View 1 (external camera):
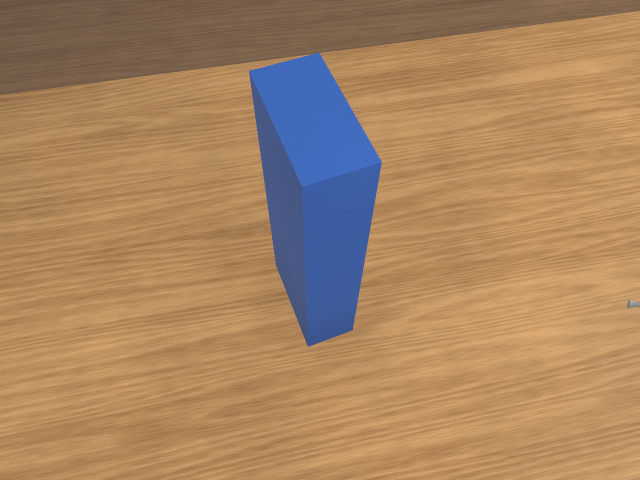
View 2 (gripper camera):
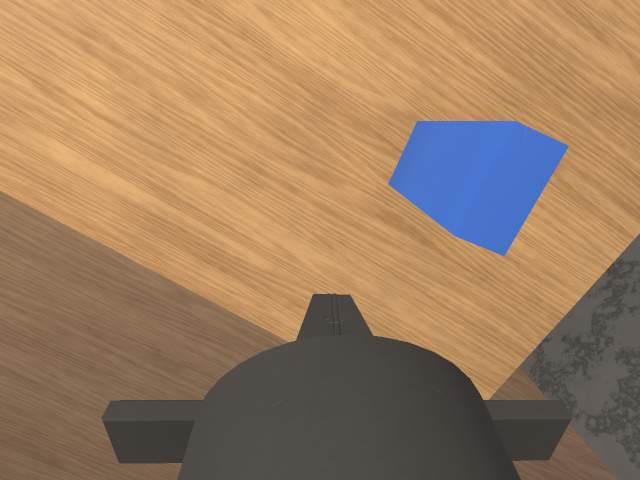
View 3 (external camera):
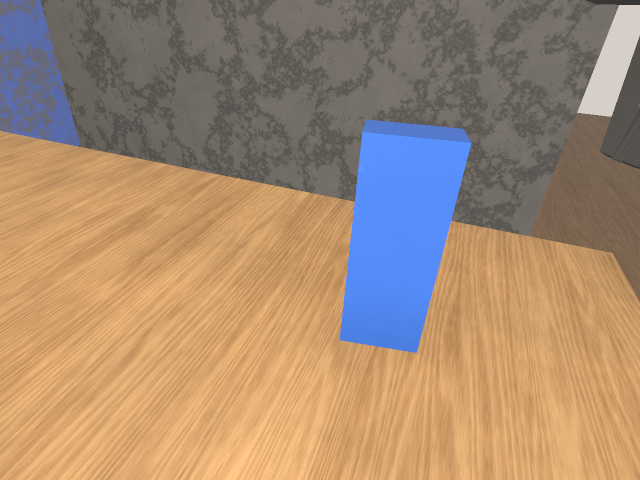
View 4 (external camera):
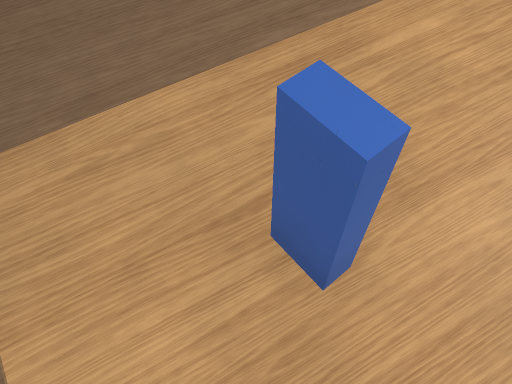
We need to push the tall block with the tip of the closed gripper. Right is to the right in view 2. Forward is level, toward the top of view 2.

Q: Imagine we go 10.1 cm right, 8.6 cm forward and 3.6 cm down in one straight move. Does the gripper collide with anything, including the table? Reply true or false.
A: true
